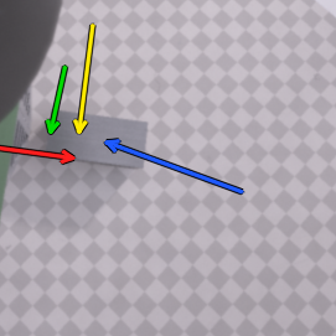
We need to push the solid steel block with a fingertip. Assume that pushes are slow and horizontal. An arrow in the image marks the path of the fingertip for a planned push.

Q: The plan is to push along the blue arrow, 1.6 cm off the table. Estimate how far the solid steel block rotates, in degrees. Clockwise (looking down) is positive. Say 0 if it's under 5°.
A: 0
